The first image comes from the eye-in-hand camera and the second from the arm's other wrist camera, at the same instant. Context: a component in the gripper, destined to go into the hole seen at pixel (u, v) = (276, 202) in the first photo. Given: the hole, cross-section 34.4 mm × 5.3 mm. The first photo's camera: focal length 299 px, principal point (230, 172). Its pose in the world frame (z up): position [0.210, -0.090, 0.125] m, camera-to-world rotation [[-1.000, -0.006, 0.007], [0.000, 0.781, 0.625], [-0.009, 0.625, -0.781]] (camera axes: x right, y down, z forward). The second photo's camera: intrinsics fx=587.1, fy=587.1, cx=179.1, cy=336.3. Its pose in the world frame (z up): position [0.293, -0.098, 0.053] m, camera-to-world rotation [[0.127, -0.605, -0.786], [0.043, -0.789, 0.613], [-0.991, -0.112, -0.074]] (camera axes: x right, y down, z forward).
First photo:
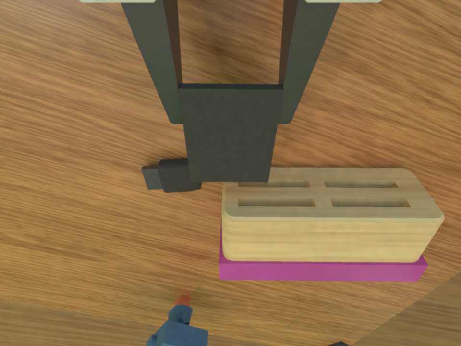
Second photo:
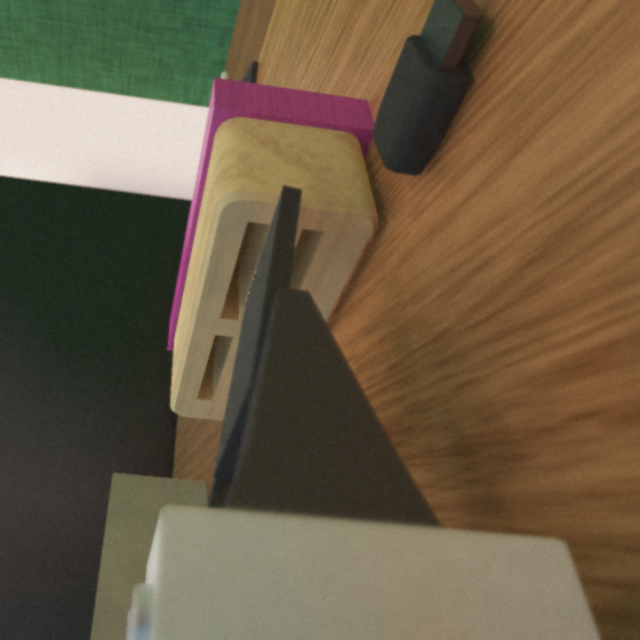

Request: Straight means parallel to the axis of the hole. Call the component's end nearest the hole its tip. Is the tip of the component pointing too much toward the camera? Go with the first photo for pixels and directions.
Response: No
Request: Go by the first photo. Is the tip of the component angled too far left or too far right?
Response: Too far left
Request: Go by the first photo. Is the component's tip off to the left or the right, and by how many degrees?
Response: The left, 2°
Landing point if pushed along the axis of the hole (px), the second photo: (268, 210)
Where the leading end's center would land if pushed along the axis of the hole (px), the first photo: (229, 199)
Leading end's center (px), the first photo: (229, 179)
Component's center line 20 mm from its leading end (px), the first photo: (230, 144)
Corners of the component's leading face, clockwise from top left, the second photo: (283, 184), (302, 188), (262, 302), (246, 299)
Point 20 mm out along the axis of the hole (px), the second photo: (245, 339)
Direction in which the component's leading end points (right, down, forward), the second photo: [0.21, -0.77, 0.61]
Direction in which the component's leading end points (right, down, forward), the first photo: [-0.01, 0.67, 0.75]
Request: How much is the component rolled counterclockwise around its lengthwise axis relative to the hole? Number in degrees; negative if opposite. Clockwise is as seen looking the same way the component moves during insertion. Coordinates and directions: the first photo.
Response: 1
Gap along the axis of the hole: 12.3 mm
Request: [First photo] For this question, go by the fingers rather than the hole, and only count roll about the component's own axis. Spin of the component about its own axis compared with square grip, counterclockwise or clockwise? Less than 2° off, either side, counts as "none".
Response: none
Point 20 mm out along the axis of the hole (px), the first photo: (281, 166)
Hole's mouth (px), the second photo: (242, 275)
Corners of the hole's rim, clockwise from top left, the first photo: (238, 197), (313, 198), (316, 206), (238, 206)
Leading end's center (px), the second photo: (271, 249)
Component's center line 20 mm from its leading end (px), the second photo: (259, 322)
